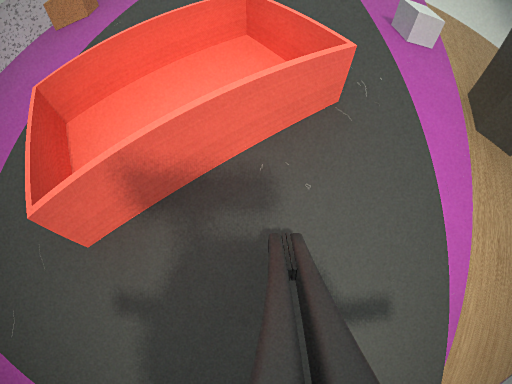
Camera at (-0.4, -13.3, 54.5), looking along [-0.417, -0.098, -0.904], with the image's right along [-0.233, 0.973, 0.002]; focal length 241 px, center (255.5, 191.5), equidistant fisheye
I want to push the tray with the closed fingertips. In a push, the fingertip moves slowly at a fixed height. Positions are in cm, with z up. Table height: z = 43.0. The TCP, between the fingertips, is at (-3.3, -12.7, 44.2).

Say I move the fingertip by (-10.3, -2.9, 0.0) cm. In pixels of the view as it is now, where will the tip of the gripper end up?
(268, 79)

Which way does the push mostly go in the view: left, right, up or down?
up

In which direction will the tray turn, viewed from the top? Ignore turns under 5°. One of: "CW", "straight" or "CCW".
CCW
